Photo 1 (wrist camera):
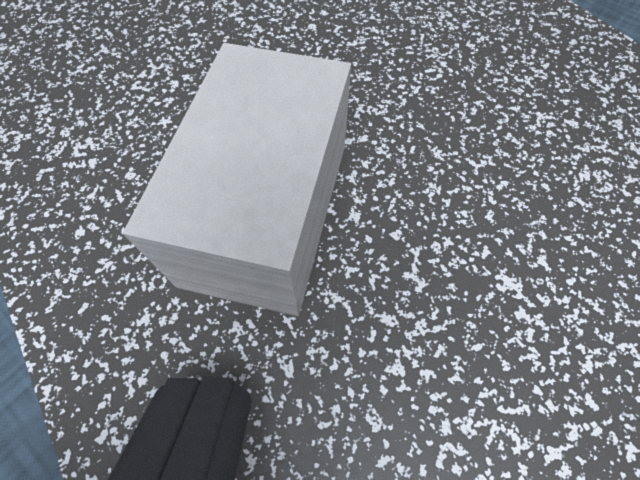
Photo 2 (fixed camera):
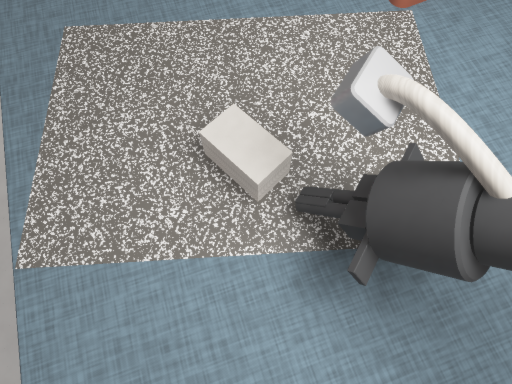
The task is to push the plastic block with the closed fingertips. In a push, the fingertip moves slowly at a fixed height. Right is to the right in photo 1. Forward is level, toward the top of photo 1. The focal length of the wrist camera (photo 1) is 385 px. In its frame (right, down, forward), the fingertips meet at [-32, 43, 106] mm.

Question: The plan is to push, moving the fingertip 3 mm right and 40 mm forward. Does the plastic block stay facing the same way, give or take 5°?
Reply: Yes.
